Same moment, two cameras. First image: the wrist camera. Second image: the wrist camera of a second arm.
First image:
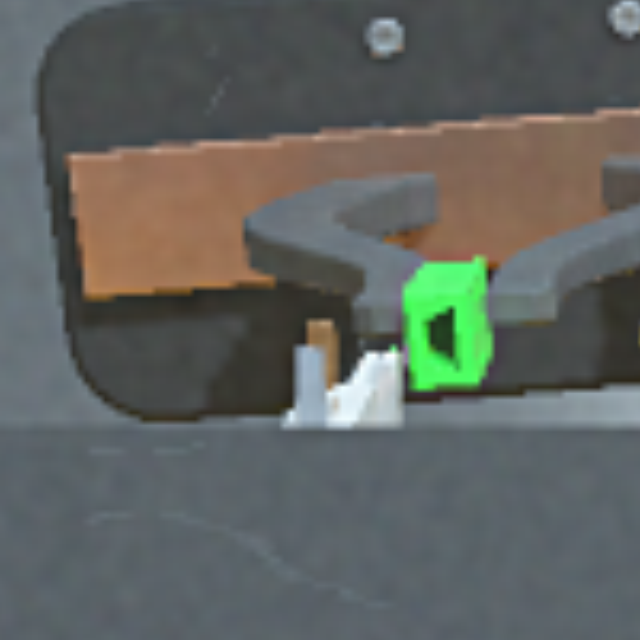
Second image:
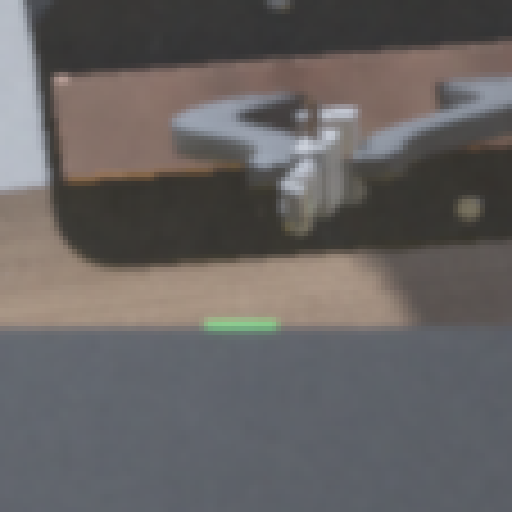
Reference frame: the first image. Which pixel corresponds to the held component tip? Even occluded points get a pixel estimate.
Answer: (383, 383)
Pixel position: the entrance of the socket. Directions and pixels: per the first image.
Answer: (440, 340)
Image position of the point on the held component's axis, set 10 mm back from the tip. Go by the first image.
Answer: (370, 406)
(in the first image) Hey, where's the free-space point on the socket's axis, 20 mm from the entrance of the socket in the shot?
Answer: (421, 374)
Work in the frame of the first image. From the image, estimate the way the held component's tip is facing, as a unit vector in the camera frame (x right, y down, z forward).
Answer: [-0.02, -0.24, 0.97]
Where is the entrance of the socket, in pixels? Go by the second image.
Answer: (244, 372)
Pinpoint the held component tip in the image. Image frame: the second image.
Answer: (291, 207)
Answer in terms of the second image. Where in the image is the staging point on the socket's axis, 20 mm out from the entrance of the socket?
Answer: (268, 332)
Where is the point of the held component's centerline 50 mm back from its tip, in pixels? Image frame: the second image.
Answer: (323, 165)
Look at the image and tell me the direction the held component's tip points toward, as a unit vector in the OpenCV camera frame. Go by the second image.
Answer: [0.00, 0.21, -0.98]
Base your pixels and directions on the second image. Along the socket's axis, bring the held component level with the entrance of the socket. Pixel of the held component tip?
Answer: (221, 299)
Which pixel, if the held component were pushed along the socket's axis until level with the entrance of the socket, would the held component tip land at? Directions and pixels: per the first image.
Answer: (453, 269)
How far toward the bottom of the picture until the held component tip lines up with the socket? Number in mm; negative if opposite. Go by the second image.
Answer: 7
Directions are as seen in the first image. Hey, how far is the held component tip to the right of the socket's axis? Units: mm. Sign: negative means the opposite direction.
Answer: 1
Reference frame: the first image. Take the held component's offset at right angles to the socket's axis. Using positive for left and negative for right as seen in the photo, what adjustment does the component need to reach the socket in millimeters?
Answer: +1 mm
